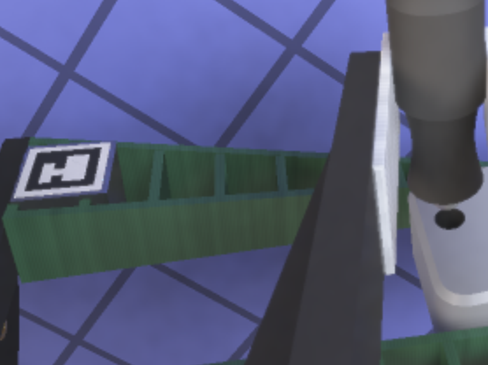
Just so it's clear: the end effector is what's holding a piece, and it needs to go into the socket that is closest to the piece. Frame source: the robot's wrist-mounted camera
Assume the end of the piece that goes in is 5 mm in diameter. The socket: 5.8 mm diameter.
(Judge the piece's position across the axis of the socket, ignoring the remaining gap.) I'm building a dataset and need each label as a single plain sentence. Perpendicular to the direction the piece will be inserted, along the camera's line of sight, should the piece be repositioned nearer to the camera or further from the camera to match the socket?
It should be repositioned further from the camera.
